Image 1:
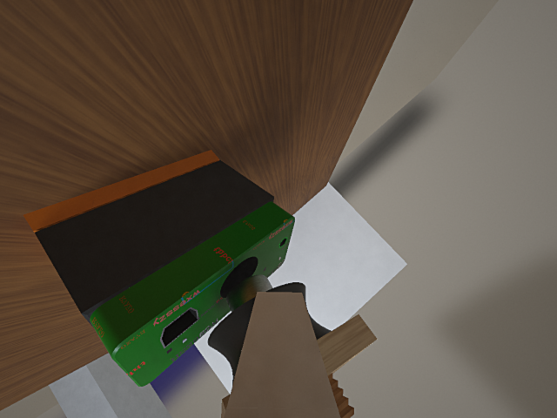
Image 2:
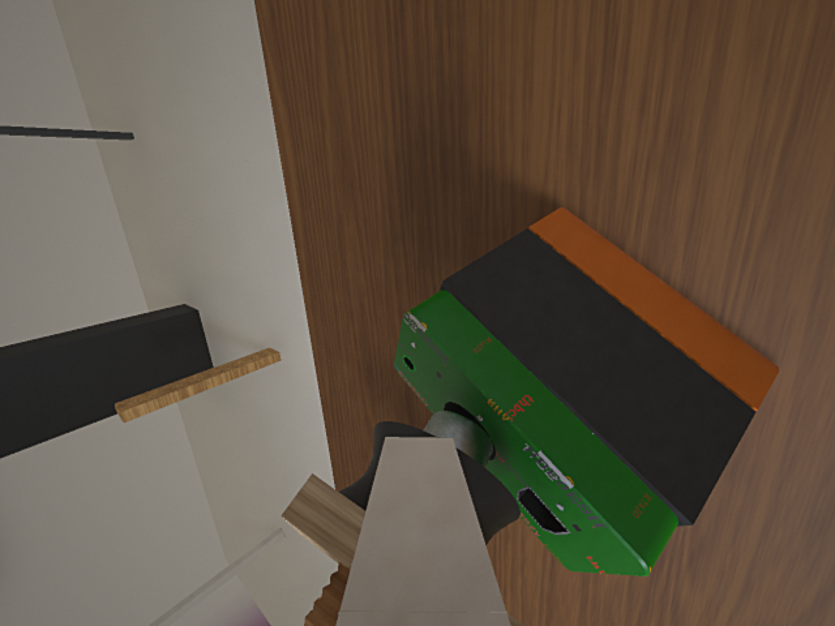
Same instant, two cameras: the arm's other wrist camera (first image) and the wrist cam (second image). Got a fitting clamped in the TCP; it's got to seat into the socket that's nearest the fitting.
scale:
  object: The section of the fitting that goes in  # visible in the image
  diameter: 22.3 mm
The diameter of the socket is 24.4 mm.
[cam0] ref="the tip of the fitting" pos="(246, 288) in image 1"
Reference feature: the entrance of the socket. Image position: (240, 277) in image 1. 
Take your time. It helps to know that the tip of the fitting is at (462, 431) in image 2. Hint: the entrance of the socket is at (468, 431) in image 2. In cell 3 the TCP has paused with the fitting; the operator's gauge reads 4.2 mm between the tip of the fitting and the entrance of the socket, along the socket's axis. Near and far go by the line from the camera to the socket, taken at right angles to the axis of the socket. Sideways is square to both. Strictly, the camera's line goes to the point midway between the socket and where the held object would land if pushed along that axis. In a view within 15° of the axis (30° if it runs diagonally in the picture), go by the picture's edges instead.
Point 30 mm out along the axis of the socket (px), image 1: (287, 321)
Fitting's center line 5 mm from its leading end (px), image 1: (251, 296)
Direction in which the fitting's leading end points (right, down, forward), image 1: [-0.49, -0.66, 0.57]
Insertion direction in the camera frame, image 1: [-0.74, -0.52, 0.42]
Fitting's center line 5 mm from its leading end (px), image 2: (455, 444)
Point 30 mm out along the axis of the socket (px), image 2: (402, 491)
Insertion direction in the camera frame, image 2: [0.75, -0.49, 0.45]
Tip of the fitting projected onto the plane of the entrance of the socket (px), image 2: (471, 423)
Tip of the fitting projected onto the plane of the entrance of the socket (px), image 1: (241, 282)
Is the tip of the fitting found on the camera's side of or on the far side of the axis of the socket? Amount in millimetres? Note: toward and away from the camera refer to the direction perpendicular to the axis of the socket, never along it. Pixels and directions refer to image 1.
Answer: 6.1 mm to the far side
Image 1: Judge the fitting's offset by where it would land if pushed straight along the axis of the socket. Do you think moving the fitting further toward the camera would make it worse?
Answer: No
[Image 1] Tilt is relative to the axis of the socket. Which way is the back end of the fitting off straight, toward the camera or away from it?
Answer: Toward the camera, by 5°.
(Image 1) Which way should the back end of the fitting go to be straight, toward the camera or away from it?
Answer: Away from the camera, by 5°.
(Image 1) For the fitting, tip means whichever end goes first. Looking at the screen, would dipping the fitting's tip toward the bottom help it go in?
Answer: Yes
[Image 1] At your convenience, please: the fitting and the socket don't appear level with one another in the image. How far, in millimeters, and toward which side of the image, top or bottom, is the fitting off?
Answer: Toward the bottom, 1.6 mm
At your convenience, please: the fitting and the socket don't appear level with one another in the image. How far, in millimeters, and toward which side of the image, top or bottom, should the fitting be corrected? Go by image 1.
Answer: Toward the top, 1.6 mm
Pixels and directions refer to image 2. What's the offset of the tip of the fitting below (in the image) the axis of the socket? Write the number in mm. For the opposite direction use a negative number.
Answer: -1.2
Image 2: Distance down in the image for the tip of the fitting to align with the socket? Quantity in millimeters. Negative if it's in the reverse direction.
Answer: 1.2
